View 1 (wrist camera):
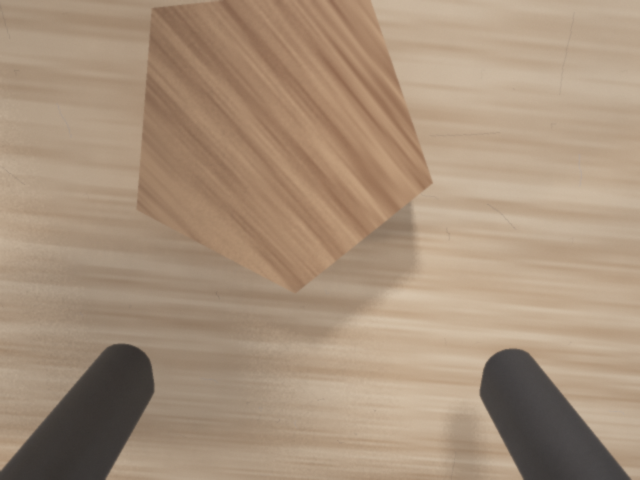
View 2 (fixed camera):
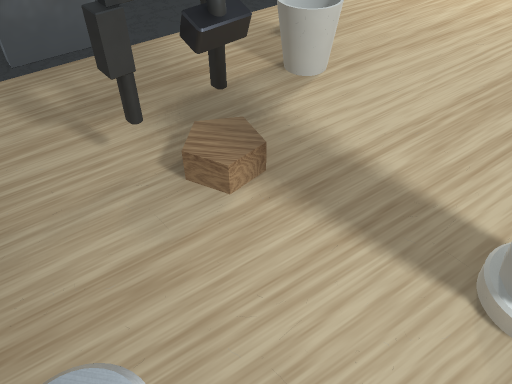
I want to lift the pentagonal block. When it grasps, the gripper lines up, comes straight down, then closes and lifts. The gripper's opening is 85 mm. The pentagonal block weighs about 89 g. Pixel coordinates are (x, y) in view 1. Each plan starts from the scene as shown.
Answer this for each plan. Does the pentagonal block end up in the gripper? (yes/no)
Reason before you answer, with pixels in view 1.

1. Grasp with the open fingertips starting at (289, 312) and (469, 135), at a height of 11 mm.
Way in: clear.
The fingers overlap it by 24 mm from their tips.
They only catch its edge, so the first finger pushes it aside.
Answer: no

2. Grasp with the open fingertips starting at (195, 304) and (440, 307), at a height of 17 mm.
Way in: clear.
Between the pads: nothing. They close 5 mm to the side of it.
Answer: no
